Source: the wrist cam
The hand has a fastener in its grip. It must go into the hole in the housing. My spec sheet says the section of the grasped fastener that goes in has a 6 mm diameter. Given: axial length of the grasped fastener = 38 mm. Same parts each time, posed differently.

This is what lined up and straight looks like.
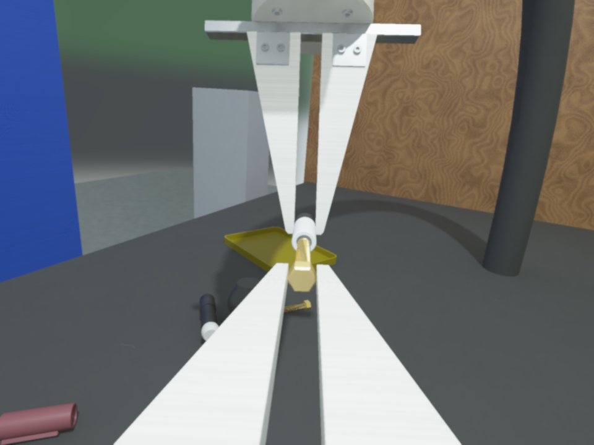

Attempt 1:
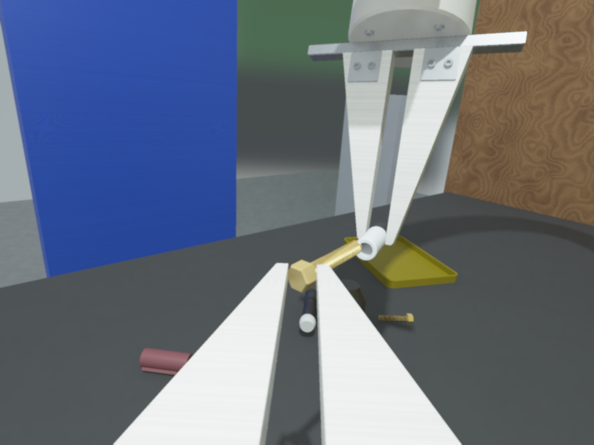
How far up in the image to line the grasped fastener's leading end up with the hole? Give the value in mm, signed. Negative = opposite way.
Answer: -8.1
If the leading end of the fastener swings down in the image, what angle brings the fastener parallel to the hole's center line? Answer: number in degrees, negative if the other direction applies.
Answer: 4
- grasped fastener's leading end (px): (356, 246)
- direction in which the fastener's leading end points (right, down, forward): [0.67, -0.26, 0.70]

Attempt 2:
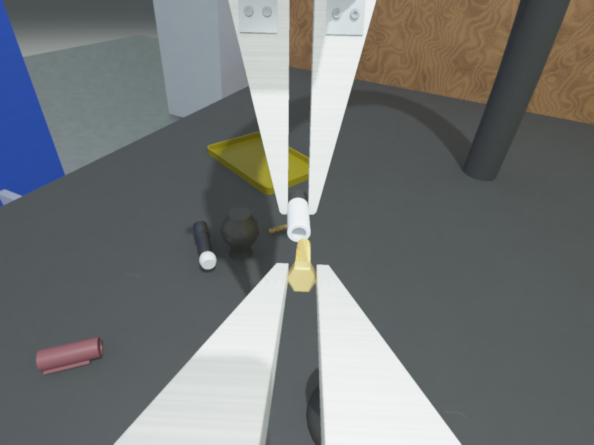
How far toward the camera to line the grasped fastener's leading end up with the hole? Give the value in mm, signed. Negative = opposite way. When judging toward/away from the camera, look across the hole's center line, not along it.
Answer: -3.4
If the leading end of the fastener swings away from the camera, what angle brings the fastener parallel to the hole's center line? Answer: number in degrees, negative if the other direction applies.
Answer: -20
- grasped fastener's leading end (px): (303, 244)
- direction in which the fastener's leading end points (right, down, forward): [0.04, -0.27, 0.96]
